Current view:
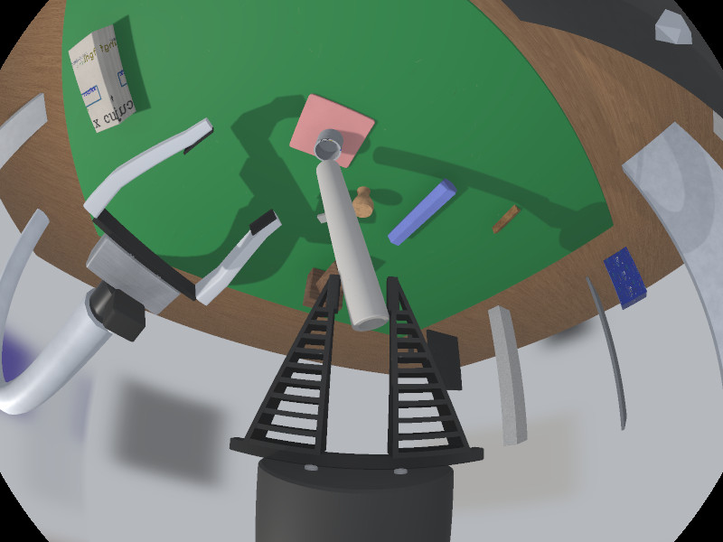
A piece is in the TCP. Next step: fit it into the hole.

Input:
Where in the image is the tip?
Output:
(328, 169)
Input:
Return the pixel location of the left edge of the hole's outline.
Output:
(315, 148)
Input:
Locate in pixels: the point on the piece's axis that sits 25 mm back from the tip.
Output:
(333, 188)
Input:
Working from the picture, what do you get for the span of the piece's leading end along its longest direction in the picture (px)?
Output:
24
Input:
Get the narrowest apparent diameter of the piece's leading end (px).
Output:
19
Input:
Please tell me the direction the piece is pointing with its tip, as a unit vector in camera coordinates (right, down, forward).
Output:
[-0.24, -0.82, 0.52]
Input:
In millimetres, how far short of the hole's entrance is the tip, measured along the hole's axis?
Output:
16.8 mm
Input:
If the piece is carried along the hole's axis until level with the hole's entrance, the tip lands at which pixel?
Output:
(330, 158)
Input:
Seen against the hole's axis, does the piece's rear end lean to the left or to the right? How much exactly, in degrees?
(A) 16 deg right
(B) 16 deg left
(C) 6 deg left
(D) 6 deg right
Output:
A
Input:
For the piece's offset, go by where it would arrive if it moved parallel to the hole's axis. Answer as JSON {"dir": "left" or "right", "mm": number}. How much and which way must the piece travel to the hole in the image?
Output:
{"dir": "left", "mm": 4.5}
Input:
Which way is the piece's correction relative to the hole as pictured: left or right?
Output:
Left
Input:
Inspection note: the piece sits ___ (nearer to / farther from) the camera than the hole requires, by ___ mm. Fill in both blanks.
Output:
Farther from, 7.1 mm
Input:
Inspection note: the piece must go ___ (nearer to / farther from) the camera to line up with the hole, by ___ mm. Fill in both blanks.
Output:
Nearer to, 7.1 mm
